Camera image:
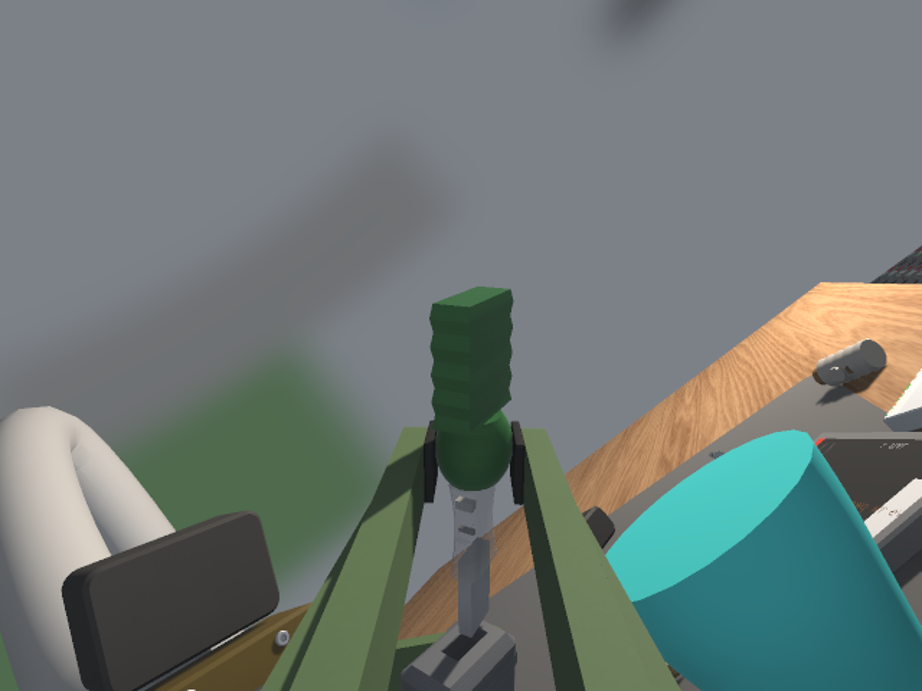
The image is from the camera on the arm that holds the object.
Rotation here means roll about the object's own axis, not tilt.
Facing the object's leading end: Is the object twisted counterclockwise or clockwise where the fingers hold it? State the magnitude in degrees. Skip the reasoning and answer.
25.6 degrees counterclockwise
